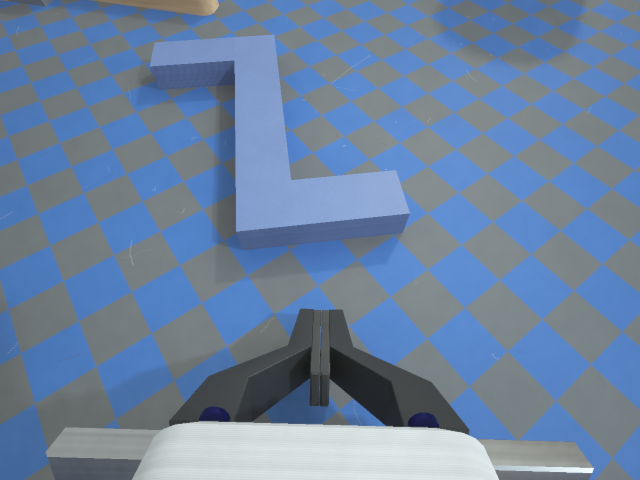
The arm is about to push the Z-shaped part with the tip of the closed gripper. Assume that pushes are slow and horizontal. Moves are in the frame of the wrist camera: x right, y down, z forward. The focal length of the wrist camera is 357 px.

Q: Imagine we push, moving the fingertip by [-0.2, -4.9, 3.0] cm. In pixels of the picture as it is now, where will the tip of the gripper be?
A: [316, 181]

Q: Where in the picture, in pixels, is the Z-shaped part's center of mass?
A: [261, 124]

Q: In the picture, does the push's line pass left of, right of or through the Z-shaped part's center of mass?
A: Right of it

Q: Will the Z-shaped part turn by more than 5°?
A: Yes
